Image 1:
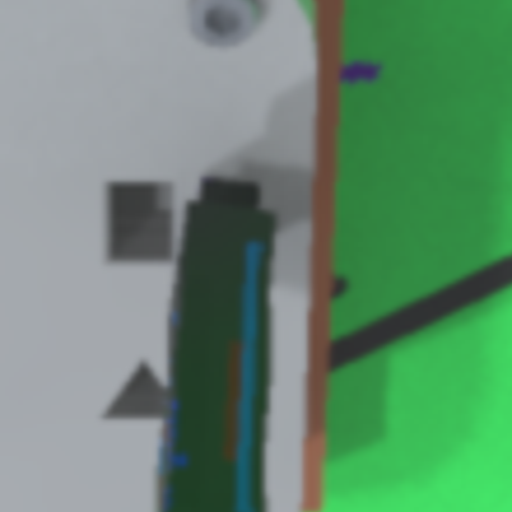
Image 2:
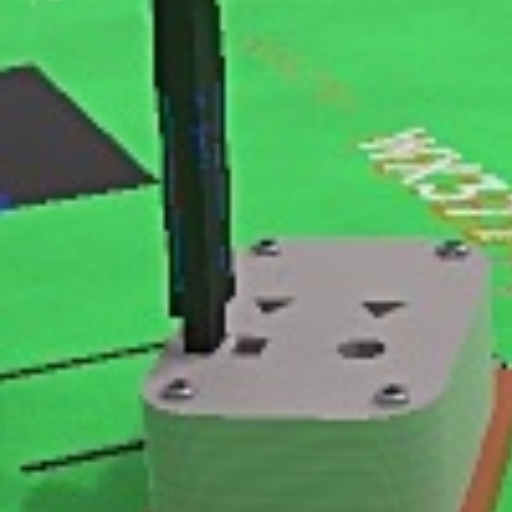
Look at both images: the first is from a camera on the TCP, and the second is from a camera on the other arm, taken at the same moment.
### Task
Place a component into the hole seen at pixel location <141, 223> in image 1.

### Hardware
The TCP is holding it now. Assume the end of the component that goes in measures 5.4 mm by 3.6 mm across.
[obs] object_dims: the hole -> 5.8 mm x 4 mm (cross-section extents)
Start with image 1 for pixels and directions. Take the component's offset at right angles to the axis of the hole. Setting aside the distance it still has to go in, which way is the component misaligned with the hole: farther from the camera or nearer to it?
Nearer
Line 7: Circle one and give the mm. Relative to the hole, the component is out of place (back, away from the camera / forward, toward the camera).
Forward, toward the camera, 0.9 mm
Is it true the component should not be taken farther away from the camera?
No
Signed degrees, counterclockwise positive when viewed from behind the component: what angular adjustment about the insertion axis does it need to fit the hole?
+7
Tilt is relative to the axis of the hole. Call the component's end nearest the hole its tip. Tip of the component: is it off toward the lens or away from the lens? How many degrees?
Away from the lens, 2°
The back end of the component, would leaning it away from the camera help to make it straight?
Yes
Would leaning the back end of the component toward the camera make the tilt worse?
Yes
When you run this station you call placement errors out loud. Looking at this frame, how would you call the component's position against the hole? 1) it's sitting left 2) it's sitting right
2
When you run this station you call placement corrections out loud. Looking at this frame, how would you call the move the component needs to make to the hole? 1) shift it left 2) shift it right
1
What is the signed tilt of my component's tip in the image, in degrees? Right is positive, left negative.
2°
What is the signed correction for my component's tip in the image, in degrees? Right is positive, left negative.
-2°
